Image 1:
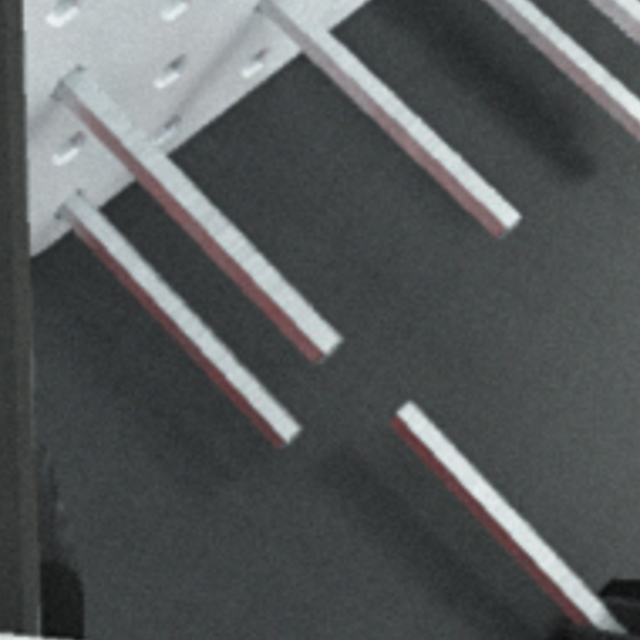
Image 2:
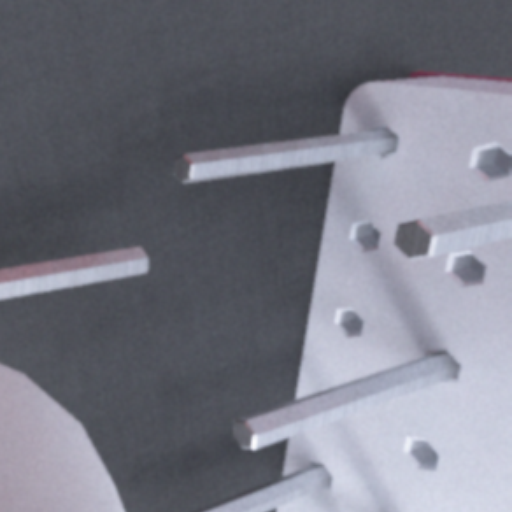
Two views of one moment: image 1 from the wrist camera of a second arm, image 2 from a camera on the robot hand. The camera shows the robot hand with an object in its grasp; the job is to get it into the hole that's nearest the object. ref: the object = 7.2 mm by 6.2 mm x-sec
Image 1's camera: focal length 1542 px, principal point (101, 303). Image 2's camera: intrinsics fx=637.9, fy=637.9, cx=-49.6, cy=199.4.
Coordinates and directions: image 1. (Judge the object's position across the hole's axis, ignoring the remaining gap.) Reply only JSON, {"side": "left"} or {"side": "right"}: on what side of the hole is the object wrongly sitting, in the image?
{"side": "left"}
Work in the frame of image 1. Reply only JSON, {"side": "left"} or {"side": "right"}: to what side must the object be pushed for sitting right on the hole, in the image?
{"side": "right"}
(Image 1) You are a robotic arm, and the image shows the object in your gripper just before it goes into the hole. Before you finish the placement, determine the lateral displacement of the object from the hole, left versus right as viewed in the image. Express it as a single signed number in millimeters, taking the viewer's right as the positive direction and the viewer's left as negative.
-5.9 mm
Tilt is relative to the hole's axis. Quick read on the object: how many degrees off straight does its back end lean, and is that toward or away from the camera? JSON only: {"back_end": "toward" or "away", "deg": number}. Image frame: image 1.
{"back_end": "away", "deg": 2}
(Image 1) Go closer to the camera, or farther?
Farther.
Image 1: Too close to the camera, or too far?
Too close.
